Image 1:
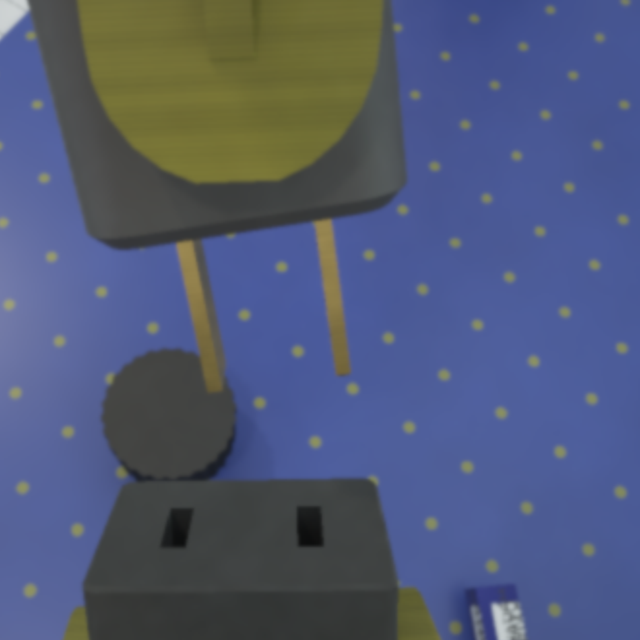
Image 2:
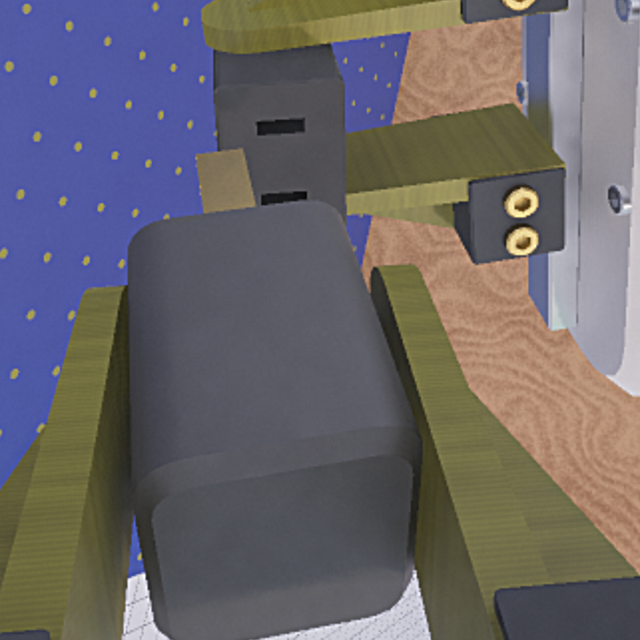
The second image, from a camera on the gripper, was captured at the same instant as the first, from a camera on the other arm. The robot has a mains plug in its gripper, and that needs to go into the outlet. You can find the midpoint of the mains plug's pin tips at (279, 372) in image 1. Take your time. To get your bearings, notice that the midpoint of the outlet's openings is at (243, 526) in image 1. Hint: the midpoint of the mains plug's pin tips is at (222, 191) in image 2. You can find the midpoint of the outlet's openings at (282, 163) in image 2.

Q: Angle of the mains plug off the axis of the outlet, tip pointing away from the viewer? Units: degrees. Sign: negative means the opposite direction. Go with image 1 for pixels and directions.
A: +5

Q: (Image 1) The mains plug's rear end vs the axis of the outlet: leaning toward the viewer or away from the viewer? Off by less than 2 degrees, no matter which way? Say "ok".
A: Toward

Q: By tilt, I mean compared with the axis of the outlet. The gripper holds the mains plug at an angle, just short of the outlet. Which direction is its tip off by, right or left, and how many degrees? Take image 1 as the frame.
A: Right, 7 degrees

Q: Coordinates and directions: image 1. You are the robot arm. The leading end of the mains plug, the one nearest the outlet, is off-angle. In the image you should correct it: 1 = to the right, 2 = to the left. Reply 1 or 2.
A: 2

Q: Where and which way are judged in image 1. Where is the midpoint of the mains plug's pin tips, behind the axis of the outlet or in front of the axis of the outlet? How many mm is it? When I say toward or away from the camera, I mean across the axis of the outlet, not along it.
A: Behind, 9 mm

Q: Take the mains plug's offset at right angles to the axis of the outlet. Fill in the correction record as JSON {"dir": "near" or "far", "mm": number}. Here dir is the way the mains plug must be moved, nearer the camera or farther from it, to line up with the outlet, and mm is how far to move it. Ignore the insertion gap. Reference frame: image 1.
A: {"dir": "near", "mm": 9}
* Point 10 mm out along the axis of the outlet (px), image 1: (238, 431)
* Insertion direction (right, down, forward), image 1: [0.04, 0.95, 0.32]
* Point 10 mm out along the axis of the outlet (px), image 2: (288, 200)
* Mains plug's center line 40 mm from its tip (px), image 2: (270, 463)
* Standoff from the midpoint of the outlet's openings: 12 mm
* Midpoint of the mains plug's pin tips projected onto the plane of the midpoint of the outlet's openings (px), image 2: (221, 146)
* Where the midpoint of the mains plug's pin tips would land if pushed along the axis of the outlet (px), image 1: (282, 480)
